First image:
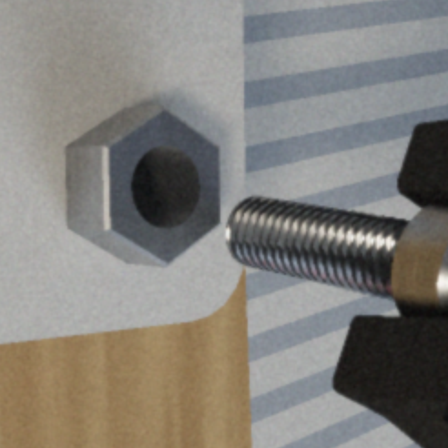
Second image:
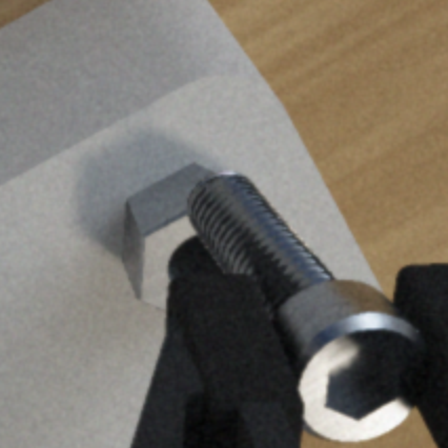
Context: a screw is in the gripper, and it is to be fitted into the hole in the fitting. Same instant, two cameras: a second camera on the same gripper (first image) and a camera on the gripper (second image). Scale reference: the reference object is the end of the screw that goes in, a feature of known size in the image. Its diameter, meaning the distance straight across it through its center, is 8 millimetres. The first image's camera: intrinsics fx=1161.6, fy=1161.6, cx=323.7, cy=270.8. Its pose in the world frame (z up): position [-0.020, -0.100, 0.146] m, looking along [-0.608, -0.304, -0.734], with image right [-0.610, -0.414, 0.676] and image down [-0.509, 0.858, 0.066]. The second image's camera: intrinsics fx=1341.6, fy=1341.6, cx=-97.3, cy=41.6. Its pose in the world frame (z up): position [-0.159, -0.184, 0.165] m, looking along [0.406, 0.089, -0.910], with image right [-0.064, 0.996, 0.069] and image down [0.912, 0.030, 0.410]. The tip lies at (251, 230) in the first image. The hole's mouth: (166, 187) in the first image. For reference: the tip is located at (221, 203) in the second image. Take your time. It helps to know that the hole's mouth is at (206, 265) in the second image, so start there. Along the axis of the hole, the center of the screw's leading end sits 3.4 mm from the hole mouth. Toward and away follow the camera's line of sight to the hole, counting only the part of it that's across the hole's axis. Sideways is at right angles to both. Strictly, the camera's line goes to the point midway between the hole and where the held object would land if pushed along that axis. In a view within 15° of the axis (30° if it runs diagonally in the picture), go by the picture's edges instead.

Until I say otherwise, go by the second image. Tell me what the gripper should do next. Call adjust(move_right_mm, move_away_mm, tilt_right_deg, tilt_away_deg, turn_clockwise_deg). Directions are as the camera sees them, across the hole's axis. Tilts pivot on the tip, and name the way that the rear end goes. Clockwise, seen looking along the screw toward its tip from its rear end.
adjust(-4.4, 8.9, -5, 2, 0)
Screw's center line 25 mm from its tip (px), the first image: (426, 265)
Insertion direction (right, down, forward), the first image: [-0.68, -0.07, 0.73]
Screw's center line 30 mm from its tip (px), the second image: (348, 367)
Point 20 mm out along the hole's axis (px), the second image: (264, 383)
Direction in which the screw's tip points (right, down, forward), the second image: [-0.13, -0.34, 0.93]
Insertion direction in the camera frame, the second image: [-0.07, -0.41, 0.91]
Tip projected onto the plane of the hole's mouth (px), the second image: (212, 186)
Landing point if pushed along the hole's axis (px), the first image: (232, 229)
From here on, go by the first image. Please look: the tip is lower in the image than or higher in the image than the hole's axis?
Lower
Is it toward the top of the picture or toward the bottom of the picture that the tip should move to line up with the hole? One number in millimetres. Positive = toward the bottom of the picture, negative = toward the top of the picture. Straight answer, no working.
-4
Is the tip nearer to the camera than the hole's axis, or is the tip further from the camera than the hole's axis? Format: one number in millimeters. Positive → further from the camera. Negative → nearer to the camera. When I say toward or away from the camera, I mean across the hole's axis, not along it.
9
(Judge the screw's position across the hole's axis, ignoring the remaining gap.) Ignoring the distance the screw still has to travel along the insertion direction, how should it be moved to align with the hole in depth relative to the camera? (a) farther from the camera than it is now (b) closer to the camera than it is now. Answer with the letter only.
b
